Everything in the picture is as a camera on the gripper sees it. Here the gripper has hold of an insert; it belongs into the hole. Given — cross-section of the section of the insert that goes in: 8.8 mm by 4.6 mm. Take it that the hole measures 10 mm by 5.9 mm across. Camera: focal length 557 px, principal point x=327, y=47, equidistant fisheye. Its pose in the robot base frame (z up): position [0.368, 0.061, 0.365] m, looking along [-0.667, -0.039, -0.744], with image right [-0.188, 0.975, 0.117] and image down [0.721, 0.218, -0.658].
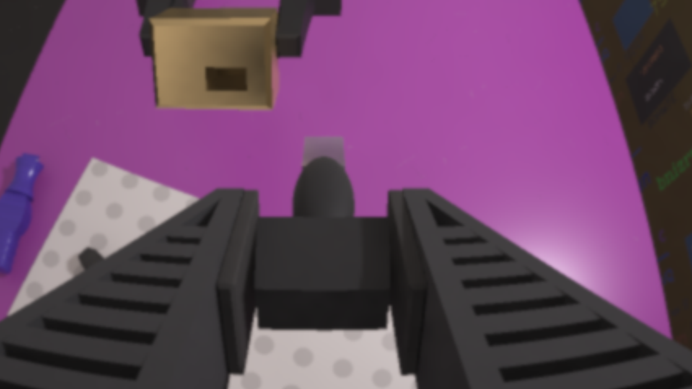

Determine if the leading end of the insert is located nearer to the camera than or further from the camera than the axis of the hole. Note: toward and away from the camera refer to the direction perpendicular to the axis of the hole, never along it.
further

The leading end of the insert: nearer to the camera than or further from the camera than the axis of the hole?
further

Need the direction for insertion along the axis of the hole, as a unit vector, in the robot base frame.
[-0.80, -0.08, -0.59]

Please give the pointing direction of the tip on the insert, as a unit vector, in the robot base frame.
[-0.80, -0.08, -0.60]

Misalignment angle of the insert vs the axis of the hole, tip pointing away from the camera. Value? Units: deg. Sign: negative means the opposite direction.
0

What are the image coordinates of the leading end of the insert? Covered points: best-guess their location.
x=323, y=145

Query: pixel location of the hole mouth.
x=226, y=79

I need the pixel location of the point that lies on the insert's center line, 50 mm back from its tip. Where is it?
x=322, y=265

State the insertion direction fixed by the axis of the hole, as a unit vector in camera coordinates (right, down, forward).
[0.00, -0.21, 0.98]

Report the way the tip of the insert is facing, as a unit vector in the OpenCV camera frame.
[0.00, -0.20, 0.98]

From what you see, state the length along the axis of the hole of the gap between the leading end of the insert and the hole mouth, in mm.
5.0 mm

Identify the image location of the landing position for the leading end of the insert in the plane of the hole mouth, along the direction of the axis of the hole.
x=324, y=137

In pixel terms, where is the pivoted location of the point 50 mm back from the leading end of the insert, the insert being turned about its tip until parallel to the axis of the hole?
x=322, y=267
